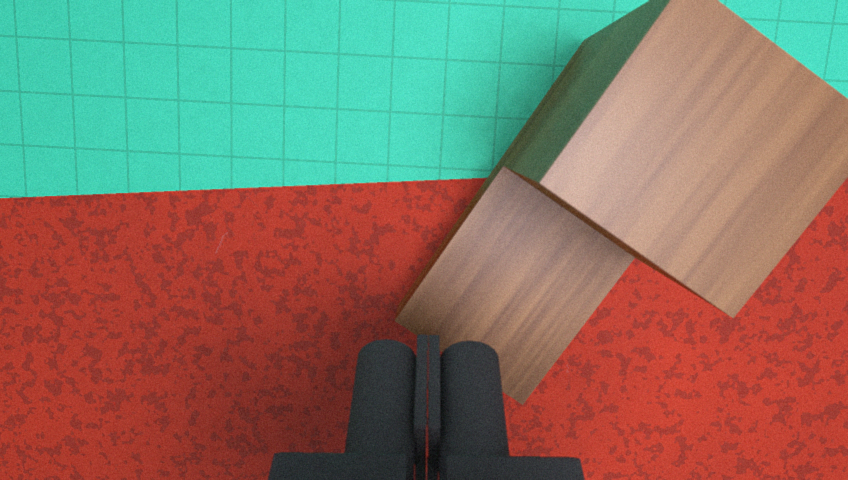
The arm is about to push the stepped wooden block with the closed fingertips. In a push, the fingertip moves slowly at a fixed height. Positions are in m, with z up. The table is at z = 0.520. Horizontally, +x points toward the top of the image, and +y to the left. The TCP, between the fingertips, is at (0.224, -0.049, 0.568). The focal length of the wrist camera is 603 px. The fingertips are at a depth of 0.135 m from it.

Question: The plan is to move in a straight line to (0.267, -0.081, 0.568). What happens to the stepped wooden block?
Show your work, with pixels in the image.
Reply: The push goes from (428, 362) to (579, 170).
In the image, it goes mostly up.
The center of mass is at (609, 183). Projected to the push's height, it's at (635, 191).
The push's line passes left of the center of mass.
Pushing up, left of the center of mass, turns it clockwise.
Answer: It slides, and turns clockwise by about 10° (seen from above).

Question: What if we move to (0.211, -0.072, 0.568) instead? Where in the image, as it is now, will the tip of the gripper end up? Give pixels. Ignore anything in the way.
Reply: (532, 418)

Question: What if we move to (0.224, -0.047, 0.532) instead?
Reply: (422, 315)

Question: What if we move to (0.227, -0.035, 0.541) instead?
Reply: (378, 313)

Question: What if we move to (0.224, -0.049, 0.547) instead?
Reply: (428, 331)

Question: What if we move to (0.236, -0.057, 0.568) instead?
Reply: (465, 311)

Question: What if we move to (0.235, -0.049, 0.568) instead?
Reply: (428, 317)
